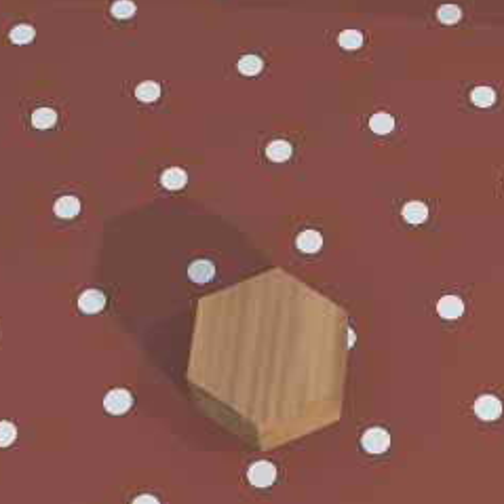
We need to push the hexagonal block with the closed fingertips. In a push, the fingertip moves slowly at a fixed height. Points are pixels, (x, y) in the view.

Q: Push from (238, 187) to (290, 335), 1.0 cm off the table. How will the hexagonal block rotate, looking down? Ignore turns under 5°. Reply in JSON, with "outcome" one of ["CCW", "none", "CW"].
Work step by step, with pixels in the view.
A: In the view, it goes mostly down.
The center of mass is at (270, 359).
The push's line passes right of the center of mass.
Pushing down, right of the center of mass, turns it clockwise.
Answer: {"outcome": "CW"}
